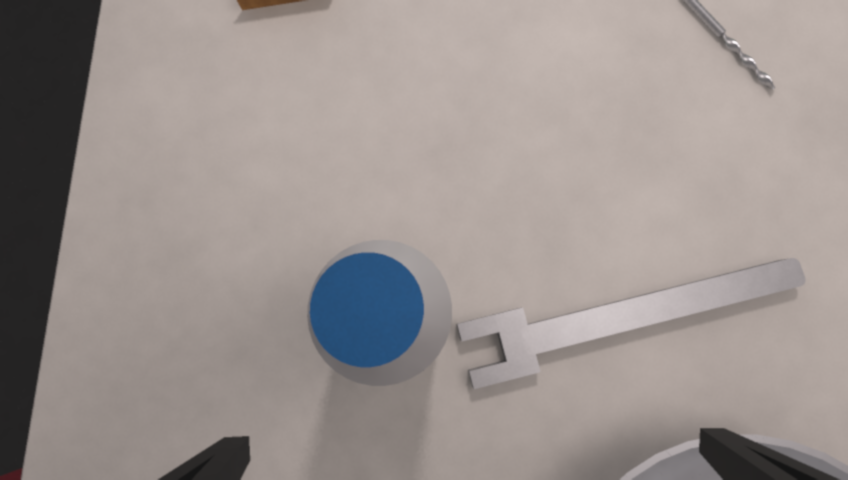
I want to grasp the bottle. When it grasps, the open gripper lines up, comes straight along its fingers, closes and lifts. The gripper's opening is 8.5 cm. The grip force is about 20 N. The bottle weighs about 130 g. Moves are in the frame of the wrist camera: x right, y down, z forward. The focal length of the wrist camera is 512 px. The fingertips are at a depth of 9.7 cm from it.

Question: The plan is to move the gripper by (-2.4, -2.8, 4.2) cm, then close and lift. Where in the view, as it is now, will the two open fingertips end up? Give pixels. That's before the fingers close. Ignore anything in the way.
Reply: (214, 282) and (529, 277)

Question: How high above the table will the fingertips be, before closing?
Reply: 12.1 cm

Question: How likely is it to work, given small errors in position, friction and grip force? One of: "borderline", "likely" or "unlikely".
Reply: likely
